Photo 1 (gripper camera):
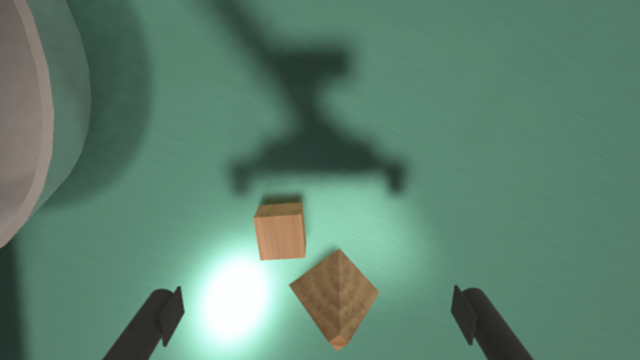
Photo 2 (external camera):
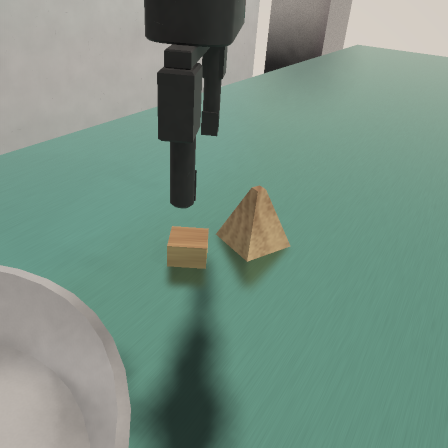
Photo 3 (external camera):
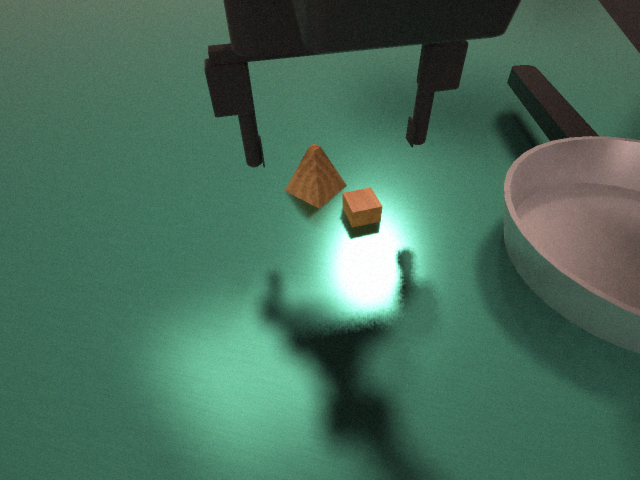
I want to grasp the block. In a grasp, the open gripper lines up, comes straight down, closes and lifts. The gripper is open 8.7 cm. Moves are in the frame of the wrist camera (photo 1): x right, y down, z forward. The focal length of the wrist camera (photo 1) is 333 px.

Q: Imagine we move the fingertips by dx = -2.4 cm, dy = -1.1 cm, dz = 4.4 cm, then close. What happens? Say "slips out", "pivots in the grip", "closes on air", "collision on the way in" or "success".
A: success

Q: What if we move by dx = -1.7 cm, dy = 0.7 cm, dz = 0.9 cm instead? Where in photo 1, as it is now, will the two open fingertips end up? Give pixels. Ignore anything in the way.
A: [144, 308] and [392, 308]
